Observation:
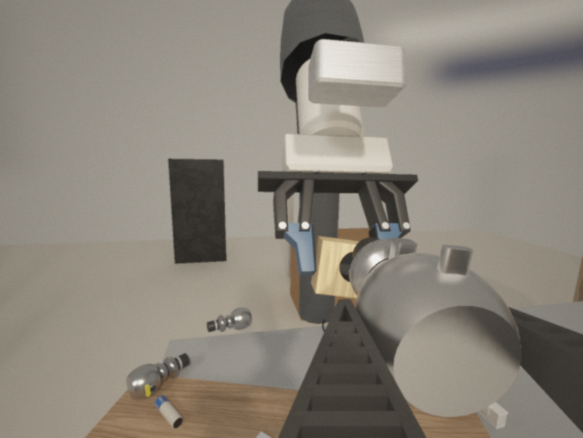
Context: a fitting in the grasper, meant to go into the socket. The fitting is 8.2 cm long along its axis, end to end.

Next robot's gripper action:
Swing the fitting's tail end 3° to the right and 9° toward the top of the picture, pivoting on its tip. Move the fitting 1 mm to the left and 13 mm toward the bottom of the picture. Then push it straight in.

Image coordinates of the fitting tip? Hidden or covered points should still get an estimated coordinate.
[370, 254]

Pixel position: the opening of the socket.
[355, 267]

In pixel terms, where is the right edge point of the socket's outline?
[371, 267]

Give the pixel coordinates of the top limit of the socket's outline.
[355, 251]

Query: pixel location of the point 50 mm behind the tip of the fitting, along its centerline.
[407, 301]

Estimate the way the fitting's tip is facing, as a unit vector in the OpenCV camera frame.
[0.00, -0.21, 0.98]

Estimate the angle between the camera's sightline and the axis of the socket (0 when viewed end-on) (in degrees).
20°

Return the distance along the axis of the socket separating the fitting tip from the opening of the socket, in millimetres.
26 mm

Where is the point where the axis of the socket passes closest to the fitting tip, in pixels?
[368, 278]

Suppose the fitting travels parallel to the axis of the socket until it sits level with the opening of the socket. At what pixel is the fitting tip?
[356, 246]
